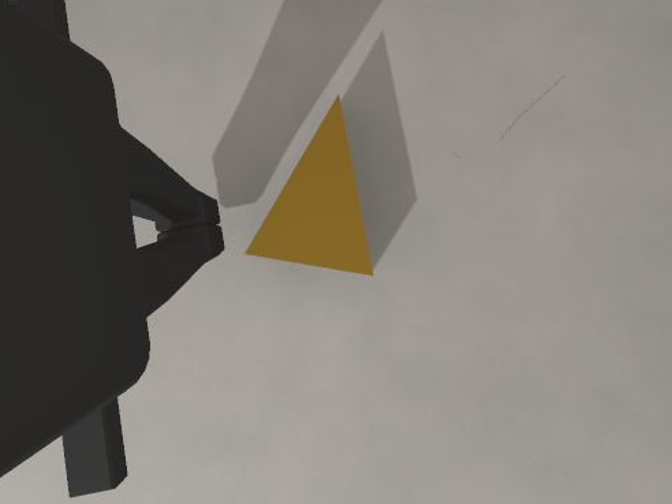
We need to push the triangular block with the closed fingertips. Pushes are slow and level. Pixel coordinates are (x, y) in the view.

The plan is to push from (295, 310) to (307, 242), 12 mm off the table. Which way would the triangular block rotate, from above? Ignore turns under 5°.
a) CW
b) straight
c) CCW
b
